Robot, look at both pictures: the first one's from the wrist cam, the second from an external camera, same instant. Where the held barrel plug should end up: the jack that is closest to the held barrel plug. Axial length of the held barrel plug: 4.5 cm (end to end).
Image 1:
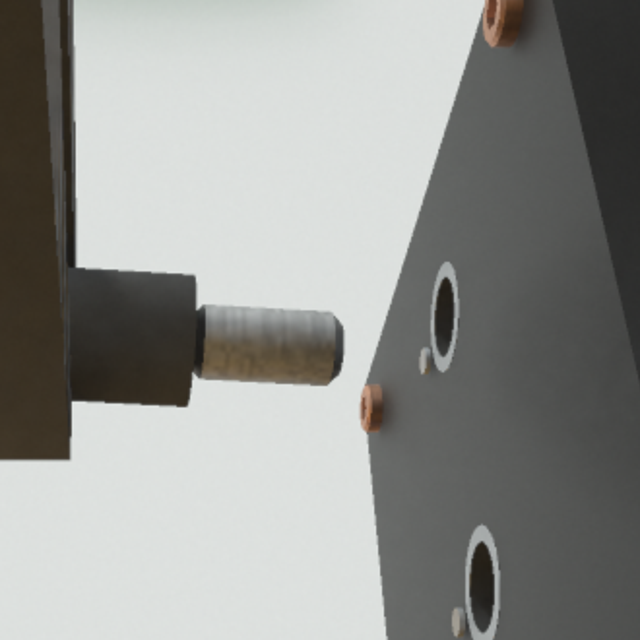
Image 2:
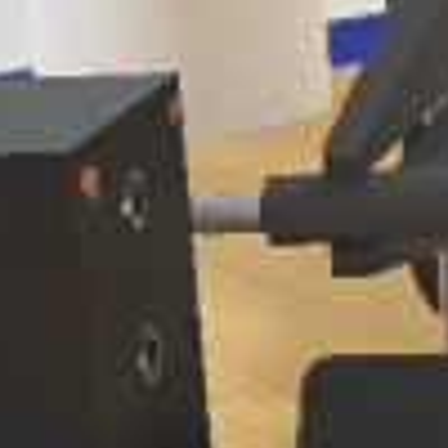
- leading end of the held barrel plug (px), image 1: (339, 349)
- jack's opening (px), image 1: (444, 317)
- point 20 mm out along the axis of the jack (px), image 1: (174, 310)
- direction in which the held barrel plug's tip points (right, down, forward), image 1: [1.00, 0.05, 0.05]
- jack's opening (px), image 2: (136, 199)
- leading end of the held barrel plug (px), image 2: (191, 215)
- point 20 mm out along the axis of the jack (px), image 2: (278, 194)
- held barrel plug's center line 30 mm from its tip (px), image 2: (407, 203)
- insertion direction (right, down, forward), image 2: [-0.98, 0.01, 0.21]
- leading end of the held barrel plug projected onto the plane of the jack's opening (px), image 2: (135, 217)
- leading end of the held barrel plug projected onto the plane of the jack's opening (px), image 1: (444, 352)
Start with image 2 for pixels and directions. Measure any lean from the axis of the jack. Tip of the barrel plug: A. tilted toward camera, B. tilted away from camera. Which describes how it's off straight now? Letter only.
A
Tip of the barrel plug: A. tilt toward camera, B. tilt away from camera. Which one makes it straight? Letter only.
B
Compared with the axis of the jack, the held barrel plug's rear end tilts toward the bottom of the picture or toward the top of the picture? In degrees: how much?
up, 1 deg
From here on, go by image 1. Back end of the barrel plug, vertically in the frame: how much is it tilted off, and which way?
2°, up
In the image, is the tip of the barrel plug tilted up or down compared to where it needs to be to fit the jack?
down
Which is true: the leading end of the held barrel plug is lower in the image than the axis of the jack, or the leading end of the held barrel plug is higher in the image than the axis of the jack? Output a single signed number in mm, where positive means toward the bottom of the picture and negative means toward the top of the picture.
2.6
